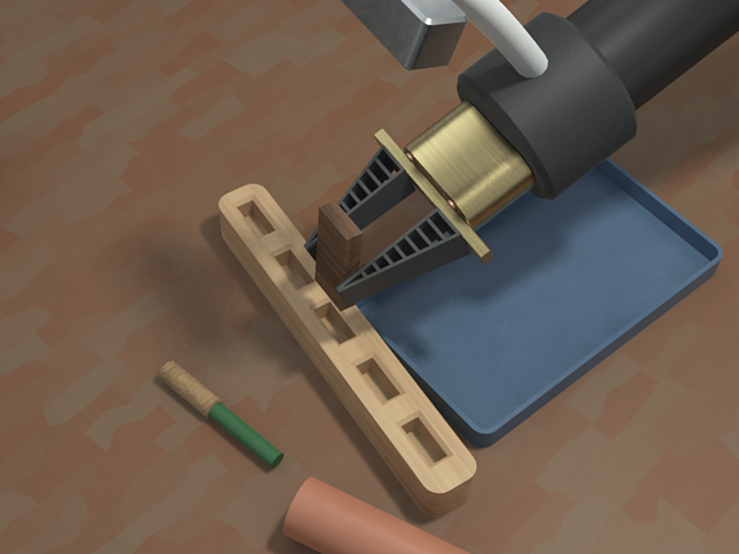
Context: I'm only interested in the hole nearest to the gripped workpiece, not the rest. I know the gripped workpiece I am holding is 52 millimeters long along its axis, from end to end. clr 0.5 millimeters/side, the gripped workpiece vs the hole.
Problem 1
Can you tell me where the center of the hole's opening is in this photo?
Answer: (334, 320)
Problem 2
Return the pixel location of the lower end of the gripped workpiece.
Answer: (335, 293)
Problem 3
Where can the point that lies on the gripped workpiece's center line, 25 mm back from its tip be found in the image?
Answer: (337, 258)
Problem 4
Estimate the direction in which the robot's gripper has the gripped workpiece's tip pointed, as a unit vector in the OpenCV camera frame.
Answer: [-0.07, 0.67, 0.74]
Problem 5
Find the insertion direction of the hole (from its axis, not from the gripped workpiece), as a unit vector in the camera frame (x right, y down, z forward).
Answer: [-0.03, 0.60, 0.80]
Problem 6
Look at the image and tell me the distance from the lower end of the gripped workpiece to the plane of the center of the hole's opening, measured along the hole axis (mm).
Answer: 23
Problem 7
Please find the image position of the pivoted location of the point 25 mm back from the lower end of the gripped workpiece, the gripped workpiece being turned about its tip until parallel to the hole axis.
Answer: (335, 261)
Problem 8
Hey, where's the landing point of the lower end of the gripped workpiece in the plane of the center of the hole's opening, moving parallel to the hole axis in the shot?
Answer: (334, 320)
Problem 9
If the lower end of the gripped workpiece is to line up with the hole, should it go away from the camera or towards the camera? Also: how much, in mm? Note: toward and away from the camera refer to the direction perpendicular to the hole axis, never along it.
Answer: 0 mm
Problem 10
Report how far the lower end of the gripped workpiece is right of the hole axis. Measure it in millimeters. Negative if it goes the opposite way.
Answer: 0
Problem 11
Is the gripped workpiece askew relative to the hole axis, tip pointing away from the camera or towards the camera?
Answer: Towards
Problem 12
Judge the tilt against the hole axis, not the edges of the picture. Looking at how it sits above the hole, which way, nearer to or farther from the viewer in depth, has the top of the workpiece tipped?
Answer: Away from the viewer
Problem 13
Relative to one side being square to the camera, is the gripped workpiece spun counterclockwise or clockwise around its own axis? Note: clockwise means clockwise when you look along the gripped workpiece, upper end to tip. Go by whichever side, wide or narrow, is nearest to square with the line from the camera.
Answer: Counterclockwise
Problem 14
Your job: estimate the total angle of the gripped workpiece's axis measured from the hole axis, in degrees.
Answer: 5.7
